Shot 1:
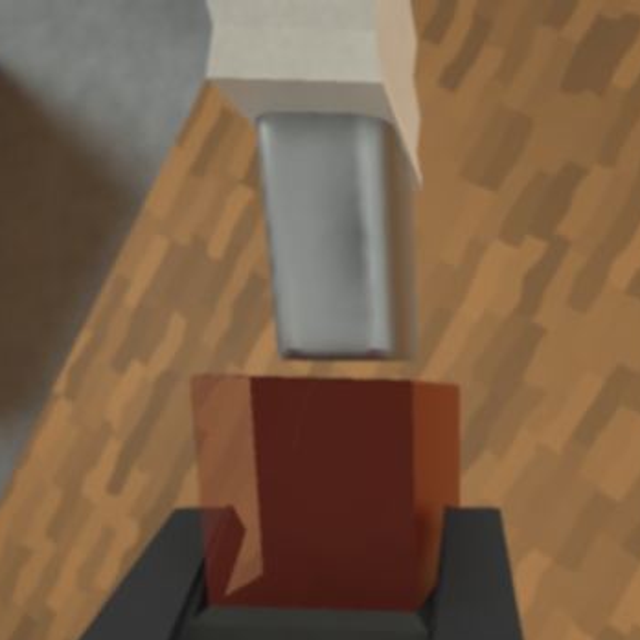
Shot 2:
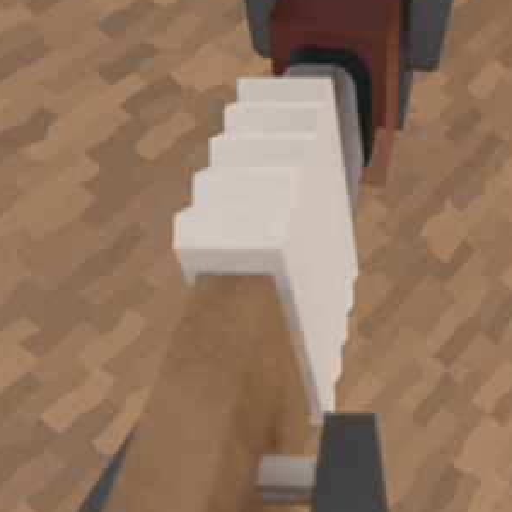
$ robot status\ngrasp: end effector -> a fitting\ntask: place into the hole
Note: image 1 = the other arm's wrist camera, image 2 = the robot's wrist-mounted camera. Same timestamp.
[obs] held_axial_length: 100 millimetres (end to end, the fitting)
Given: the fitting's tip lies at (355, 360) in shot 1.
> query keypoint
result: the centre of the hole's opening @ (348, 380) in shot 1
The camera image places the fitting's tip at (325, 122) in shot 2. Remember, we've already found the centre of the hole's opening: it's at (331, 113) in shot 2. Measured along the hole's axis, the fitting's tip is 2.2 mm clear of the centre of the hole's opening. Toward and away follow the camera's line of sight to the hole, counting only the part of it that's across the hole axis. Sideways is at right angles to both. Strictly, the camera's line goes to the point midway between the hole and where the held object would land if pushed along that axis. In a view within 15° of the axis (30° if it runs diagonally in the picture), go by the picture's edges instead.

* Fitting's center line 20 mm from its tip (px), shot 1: (342, 173)
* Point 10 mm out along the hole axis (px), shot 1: (345, 290)
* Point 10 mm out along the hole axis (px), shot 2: (322, 143)
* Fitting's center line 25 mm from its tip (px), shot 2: (304, 197)
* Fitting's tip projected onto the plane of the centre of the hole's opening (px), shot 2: (327, 116)
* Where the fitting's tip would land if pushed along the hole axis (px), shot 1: (356, 380)
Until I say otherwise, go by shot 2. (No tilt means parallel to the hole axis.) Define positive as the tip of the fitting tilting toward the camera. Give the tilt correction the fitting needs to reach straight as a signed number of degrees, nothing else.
2.6
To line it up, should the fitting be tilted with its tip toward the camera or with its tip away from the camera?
Tilt it 2.6° with its tip toward the camera.
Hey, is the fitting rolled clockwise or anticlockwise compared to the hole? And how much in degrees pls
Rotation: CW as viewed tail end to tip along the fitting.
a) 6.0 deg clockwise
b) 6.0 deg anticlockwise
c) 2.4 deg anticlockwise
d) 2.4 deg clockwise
b
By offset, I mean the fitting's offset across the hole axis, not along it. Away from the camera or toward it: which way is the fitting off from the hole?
away
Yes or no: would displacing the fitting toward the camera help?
Yes
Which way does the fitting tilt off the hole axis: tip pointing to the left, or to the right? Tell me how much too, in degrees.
Left, 0.7 deg
